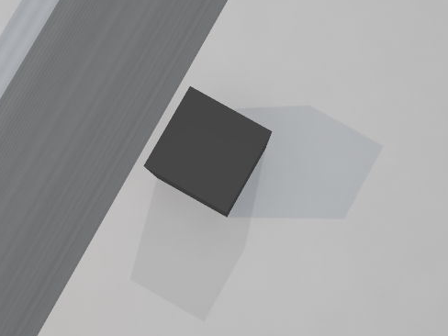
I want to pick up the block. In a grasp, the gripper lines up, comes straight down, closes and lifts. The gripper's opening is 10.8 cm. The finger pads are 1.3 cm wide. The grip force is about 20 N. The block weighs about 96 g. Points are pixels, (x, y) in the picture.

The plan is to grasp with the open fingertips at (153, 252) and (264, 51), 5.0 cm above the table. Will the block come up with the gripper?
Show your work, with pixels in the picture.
Way in: clear.
The fingers overlap it by 0.9 cm from their tips.
Width at the pads: 4.2 cm
Once gripped, the pads press on it head-on.
Weight: about 96 g
Center of mass: (209, 156), 0.1 cm horizontally from the middle of where it's gripped
The pads can hold that.
Answer: Yes
